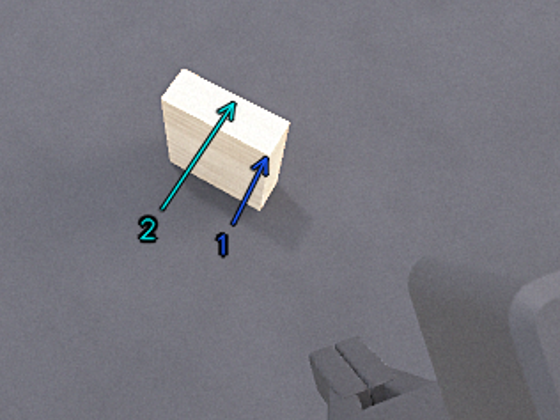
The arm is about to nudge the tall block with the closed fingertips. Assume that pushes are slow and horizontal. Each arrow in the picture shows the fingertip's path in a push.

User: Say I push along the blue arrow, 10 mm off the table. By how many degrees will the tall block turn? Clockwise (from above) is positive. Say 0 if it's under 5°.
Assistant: -48
